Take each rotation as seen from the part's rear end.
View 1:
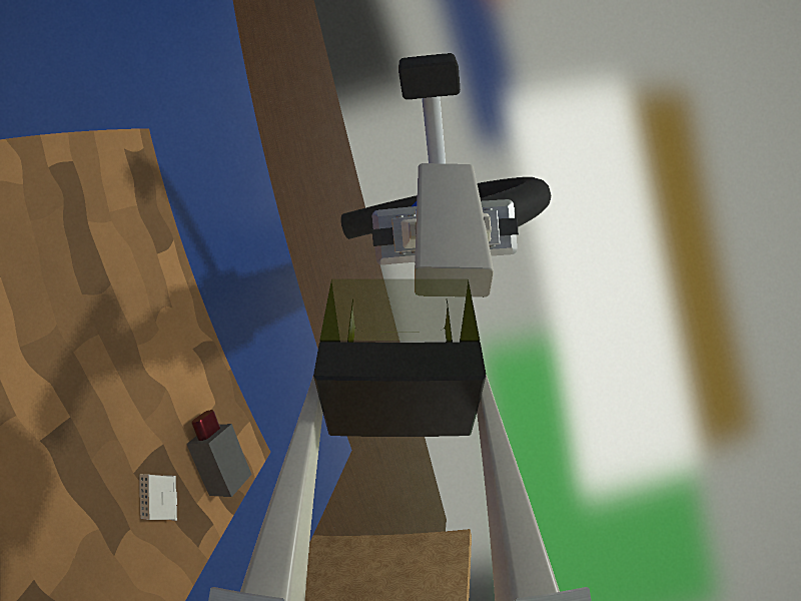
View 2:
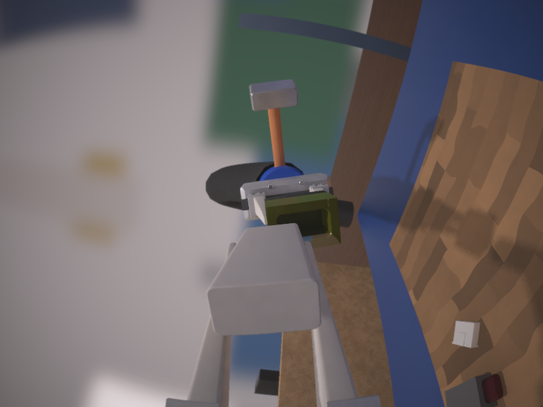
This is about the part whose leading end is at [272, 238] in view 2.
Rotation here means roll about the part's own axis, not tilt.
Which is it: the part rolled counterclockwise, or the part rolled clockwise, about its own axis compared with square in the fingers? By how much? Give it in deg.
6° counterclockwise
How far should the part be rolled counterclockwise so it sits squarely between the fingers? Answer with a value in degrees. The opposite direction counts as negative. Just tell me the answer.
-6
